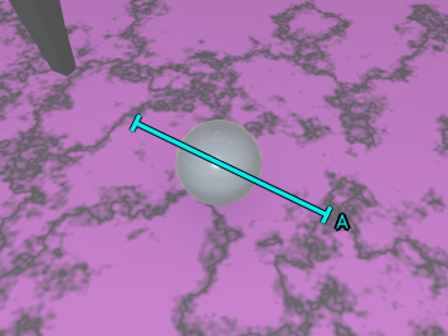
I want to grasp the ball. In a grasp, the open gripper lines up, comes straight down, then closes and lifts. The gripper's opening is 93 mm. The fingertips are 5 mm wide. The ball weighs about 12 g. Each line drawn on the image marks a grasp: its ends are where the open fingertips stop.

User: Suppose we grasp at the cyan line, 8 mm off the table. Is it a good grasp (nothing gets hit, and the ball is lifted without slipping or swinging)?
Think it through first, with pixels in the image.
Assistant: Open fingertips: (135, 122) and (326, 214)
Way in: clear.
The fingers overlap it by 25 mm from their tips.
Width at the pads: 32 mm
Once gripped, the pads press on it about 20° from head-on.
Weight: about 12 g
Center of mass: (219, 162), 6 mm horizontally from the middle of where it's gripped
The pads can hold that.
Answer: Yes.
